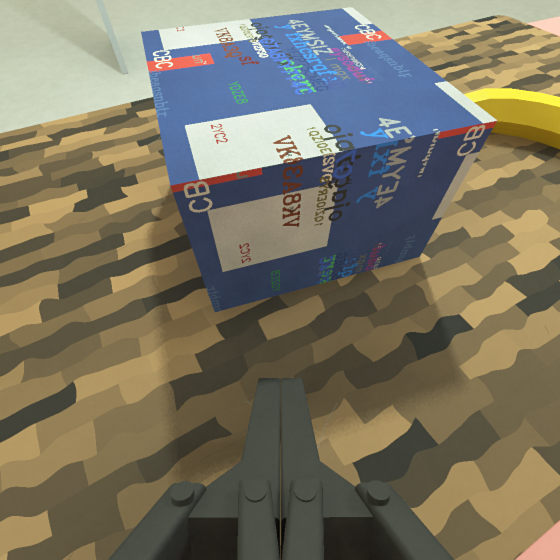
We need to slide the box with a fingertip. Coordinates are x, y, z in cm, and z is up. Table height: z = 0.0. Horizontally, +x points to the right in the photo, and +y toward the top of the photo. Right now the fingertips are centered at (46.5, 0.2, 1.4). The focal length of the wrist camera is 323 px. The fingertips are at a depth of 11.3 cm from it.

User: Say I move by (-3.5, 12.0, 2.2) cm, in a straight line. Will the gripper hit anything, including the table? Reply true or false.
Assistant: true

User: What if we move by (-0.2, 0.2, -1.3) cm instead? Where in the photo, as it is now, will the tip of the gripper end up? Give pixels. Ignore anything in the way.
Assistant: (275, 403)

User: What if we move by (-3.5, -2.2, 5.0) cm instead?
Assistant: (91, 449)

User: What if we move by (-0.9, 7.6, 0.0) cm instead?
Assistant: (261, 236)

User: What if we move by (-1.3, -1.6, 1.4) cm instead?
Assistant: (233, 442)

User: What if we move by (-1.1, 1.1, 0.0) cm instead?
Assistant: (250, 368)
